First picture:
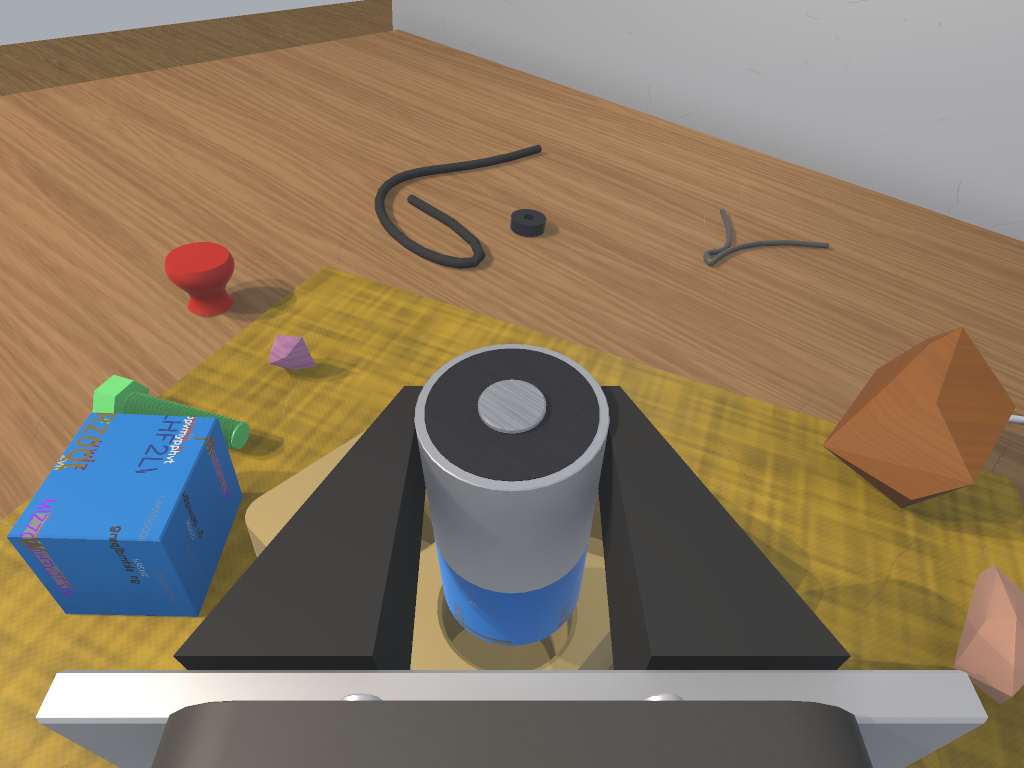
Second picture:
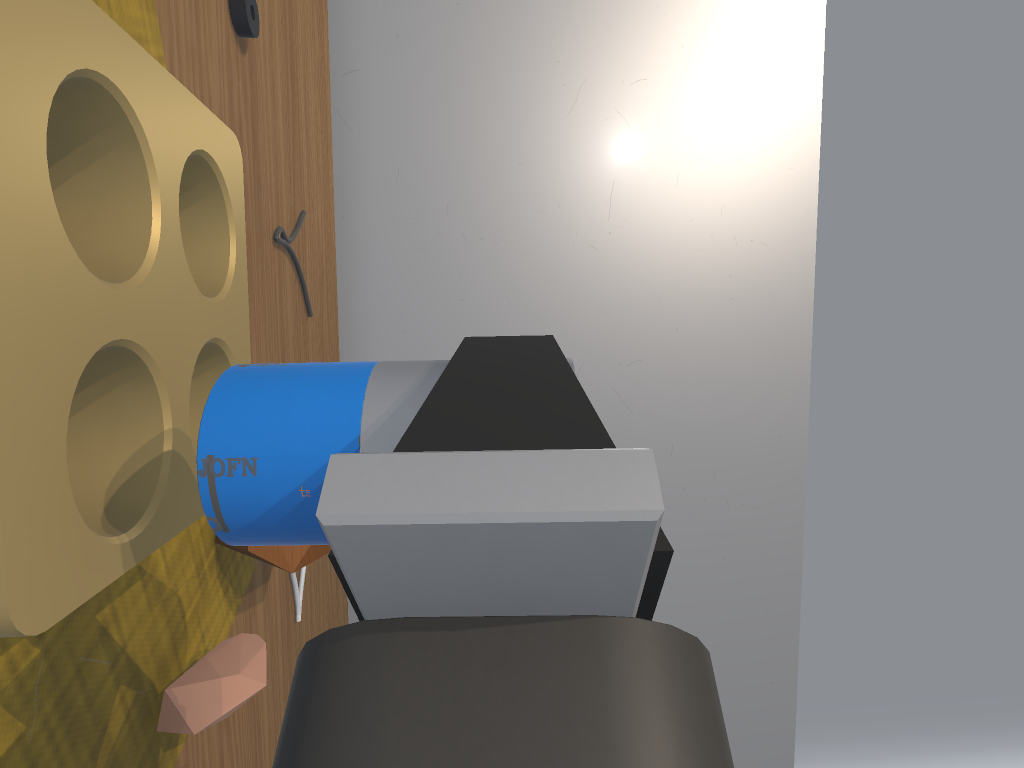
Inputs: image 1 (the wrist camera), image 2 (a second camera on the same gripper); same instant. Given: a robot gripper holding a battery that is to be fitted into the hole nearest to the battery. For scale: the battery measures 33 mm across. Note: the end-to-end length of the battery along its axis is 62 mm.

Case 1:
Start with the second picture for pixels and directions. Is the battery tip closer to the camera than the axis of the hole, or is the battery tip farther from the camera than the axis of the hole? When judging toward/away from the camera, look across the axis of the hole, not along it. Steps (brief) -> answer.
The second picture: leading end at (241, 453), hole at (127, 440)
The first picture: leading end at (512, 577), hole at (507, 605)
Let g be the gap along the axis, d the offset away from the second picture's camera, and s the offset downward in the second picture
s ≈ 3.0 mm
In the second picture it looks 17.9 mm out along the axis: 0.9 g + 0.44 d - 0.01 s = 17.9
In the first picture it looks -0.1 mm across the axis (right is positive): 0.68 d + 0.73 s = -0.1
Solving: g = 21.6 mm, d = -3.4 mm
=> closer
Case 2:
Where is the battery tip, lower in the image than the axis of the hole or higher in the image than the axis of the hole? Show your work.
Leading end at (241, 453), hole at (127, 440)
Gap along the axis ≈ 21.6 mm
Pushed straight in, it lands at (117, 456)
Its miss has a component of 16.5 px down in the image
Scale that way ≈ 5.48 px/mm
Offset = 16.5 / 5.48 = 3.0 mm
=> lower
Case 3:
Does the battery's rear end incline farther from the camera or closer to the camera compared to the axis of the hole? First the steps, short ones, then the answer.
Leading end at (241, 453)
20 mm back along its center line: (349, 451)
If it were straight, that would be at (352, 450)
The difference has a component of 2.0 px closer to the camera
At about 0.87 px/mm, that's 2.0 / 0.87 = 2.3 mm
Its rear end leans asin(2.3 / 20) = 7° that way, so its leading end points farther from the camera
=> closer
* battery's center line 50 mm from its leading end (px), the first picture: (512, 448)
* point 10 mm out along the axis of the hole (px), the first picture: (511, 585)
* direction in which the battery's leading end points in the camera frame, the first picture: [0.00, 0.69, 0.72]
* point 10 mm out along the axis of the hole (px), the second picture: (183, 438)
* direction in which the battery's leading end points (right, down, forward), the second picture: [-1.00, 0.02, 0.02]
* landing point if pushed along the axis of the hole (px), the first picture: (504, 621)
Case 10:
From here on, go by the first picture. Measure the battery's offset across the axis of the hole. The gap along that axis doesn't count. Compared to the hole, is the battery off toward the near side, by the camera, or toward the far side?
Toward the near side, 4.5 mm.
